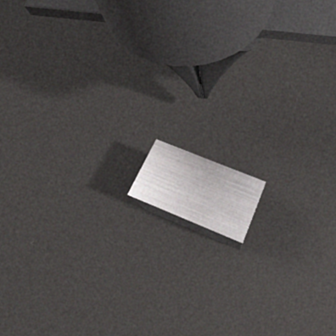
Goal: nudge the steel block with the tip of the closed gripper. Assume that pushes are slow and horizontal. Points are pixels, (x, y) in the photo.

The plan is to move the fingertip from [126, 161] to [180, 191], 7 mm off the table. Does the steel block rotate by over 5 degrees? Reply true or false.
false
